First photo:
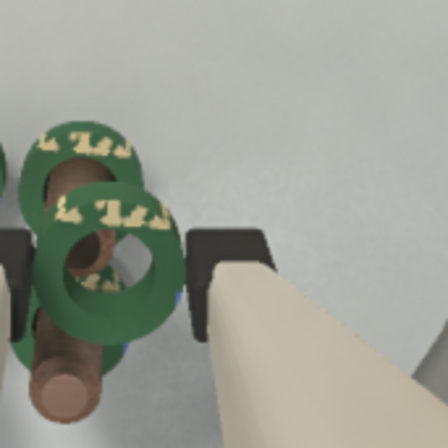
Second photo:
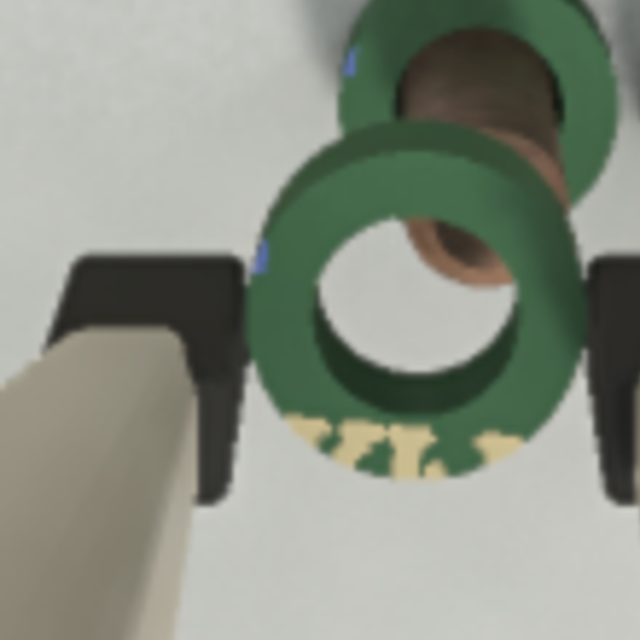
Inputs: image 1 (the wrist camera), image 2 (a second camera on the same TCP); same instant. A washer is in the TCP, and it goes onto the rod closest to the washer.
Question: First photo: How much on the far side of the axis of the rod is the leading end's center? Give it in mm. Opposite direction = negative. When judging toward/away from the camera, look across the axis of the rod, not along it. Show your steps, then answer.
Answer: The first photo: leading end at [108, 250], rod at [77, 247]
The second photo: leading end at [417, 276], rod at [486, 219]
Let g be the gap along the axis, d the offset away from the first photo's camera, and s the offset to the right in the first photo
s ≈ 3.9 mm
In the first photo it looks 0.1 mm out along the axis: 0.36 g + 0.93 d - 0.03 s = 0.1
In the second photo it looks 2.9 mm out along the axis: 0.34 g - 0.94 d - 0.1 s = 2.9
Solving: g = 5.0 mm, d = -1.7 mm
Final answer: -1.7
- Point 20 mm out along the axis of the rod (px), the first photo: [73, 313]
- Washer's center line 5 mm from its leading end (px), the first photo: [109, 267]
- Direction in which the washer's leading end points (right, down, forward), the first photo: [-0.01, -0.19, 0.98]
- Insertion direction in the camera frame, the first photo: [0.00, -0.16, 0.99]
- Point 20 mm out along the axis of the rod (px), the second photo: [496, 354]
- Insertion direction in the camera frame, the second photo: [0.00, -0.16, 0.99]
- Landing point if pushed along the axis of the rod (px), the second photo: [417, 245]
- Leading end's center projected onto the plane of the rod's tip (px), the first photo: [108, 235]
